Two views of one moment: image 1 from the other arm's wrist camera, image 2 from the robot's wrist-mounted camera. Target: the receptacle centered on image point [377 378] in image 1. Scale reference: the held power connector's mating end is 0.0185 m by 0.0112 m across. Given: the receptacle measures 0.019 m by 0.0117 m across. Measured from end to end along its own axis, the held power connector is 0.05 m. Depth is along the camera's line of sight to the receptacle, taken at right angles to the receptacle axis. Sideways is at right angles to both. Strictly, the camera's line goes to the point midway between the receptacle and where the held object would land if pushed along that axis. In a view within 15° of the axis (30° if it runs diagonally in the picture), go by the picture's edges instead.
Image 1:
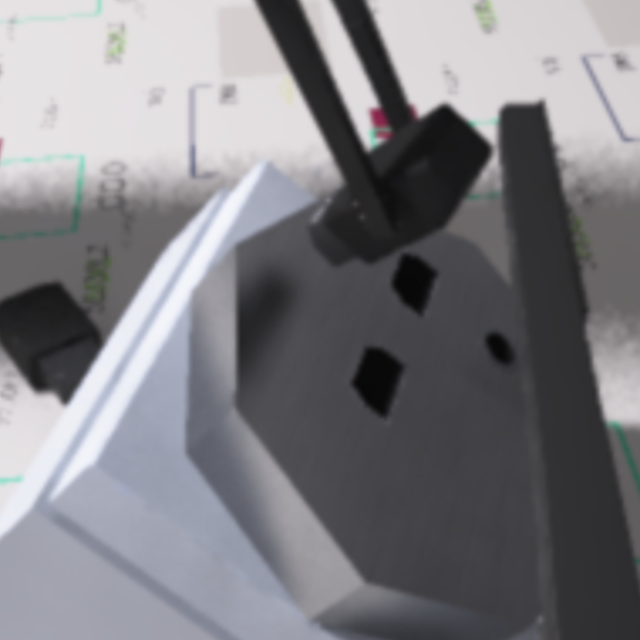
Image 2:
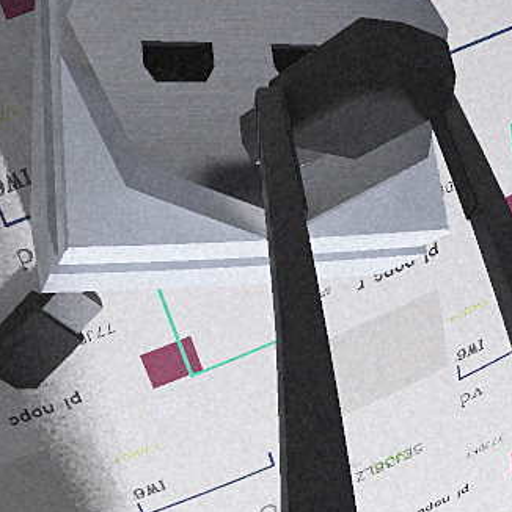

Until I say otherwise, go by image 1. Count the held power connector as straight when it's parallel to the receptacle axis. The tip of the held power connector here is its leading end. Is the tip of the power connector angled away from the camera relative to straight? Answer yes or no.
yes

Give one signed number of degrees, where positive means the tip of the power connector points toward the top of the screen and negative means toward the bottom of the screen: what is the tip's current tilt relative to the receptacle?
9

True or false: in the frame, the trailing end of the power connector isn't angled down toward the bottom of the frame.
False

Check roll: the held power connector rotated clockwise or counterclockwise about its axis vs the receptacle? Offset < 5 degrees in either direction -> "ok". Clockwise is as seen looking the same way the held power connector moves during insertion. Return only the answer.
ok

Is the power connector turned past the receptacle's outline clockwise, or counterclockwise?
clockwise

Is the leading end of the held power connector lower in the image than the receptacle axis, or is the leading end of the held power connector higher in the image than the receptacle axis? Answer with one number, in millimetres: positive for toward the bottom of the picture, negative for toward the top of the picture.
-32.4

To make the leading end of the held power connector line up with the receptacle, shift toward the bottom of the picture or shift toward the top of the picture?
down

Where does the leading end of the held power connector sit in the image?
(338, 224)

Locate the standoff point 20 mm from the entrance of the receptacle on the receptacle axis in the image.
(430, 335)

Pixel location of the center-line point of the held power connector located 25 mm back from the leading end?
(394, 192)

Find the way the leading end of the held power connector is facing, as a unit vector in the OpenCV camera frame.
[-0.47, 0.32, 0.82]

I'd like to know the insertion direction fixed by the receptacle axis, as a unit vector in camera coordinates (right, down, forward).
[-0.55, 0.58, 0.60]

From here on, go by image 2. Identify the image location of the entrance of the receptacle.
(306, 63)

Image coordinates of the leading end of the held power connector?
(271, 145)

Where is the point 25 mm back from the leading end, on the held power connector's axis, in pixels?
(342, 103)

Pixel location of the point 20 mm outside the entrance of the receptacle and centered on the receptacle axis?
(334, 30)

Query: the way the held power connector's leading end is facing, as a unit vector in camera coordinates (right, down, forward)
[-0.50, 0.40, 0.77]

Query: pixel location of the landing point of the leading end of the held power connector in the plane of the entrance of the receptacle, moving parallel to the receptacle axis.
(253, 163)

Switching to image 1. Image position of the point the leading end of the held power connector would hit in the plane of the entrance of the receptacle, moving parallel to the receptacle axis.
(305, 255)
